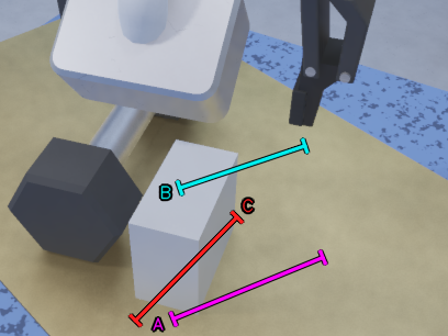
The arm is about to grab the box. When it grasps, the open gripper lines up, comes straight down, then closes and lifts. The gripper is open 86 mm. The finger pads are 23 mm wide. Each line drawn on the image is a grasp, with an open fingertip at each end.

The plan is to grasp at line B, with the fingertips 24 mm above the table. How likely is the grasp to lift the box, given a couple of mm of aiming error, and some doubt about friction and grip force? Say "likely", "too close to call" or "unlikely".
unlikely
